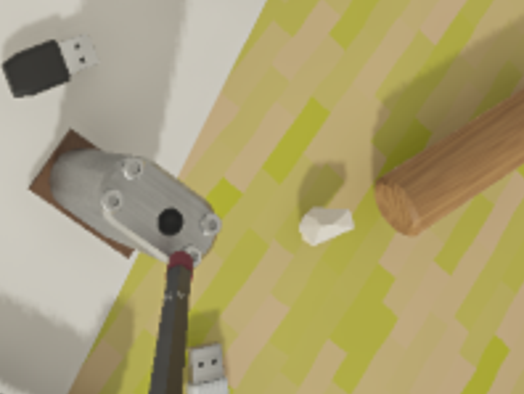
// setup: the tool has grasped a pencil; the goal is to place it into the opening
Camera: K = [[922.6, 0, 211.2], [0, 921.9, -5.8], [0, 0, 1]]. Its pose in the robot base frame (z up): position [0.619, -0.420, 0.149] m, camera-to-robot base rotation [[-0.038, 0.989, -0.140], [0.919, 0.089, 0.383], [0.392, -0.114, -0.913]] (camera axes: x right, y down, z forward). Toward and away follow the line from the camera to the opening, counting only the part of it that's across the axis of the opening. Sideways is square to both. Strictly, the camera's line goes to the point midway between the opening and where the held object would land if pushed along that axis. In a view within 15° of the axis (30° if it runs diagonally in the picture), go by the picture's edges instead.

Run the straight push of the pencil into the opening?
Not yet. Swing the pencil's back end 15° up in the image and 19° away from the camera, pivoting on its leading end. Shift the pencil 10 mm up in the image and 6 mm toward the camera. Then push it straight in.
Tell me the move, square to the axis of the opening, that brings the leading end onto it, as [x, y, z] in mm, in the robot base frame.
[-10.9, -2.1, 0.0]
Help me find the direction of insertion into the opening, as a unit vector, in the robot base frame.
[0.00, 0.00, -1.00]
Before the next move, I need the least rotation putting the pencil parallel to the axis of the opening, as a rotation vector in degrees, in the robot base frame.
[-23, -8, 0]
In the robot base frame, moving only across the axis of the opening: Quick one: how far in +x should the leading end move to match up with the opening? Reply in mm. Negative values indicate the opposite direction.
-11
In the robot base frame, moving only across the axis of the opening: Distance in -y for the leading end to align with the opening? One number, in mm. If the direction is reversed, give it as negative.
2
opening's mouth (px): (170, 222)
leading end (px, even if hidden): (180, 262)
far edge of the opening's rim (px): (182, 226)
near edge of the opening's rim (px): (158, 217)
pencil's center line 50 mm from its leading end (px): (173, 324)
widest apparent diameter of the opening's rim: 29 px
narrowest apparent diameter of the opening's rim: 26 px
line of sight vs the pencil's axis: 16°
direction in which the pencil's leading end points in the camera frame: [0.00, 0.00, 1.00]
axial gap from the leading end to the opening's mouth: 4 mm
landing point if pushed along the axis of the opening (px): (175, 260)
